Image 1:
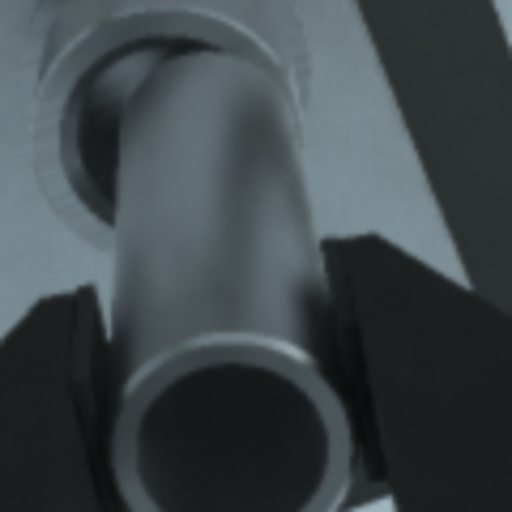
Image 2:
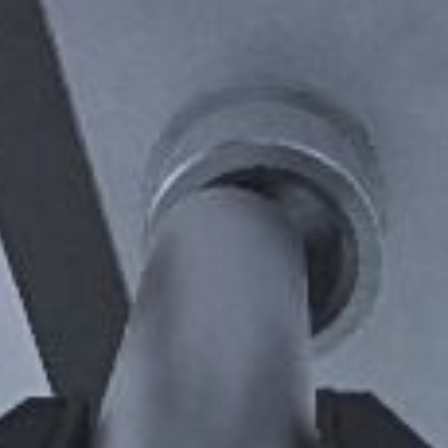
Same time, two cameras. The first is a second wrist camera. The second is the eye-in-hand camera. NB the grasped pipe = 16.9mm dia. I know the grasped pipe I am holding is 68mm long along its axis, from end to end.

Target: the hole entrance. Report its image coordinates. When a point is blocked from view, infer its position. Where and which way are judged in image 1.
(166, 140)

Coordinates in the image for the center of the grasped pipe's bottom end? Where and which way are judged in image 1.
(207, 136)

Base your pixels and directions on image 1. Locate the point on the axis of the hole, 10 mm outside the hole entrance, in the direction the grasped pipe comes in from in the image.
(167, 173)

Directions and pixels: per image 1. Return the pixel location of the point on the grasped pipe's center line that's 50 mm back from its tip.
(223, 341)

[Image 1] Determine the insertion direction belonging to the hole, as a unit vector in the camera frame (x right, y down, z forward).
[0.01, -0.37, 0.93]

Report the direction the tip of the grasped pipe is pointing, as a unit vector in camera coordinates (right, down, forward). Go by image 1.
[0.01, -0.37, 0.93]

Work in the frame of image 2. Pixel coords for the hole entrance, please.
(265, 260)

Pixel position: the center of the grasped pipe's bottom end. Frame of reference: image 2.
(228, 262)

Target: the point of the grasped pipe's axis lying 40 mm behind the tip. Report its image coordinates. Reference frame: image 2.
(212, 407)

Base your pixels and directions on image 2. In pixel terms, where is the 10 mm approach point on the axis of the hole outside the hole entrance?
(264, 288)

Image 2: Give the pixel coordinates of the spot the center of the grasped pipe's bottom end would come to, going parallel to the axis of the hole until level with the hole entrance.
(229, 259)

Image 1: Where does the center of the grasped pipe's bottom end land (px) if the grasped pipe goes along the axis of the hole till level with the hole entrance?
(207, 133)
